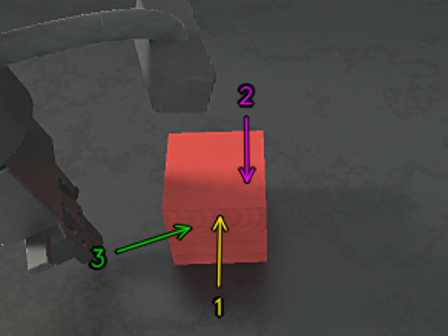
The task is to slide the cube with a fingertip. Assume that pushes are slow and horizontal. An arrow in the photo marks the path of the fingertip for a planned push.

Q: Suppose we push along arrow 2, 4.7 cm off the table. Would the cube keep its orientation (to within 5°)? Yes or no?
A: No
